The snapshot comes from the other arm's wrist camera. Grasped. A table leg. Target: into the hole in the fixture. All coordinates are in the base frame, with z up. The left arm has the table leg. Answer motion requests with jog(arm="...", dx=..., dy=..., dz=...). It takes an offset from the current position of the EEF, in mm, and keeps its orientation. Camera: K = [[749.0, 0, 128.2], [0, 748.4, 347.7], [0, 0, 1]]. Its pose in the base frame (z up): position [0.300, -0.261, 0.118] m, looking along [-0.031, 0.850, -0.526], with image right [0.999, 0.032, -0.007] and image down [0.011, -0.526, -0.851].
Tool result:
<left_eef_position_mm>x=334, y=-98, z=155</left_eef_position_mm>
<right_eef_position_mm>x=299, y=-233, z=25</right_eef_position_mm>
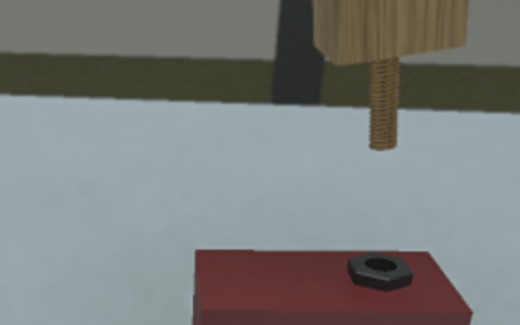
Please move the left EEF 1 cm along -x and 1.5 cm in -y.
jog(arm="left", dx=-10, dy=-15, dz=0)

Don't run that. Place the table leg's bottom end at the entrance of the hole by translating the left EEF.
jog(arm="left", dx=4, dy=0, dz=-28)
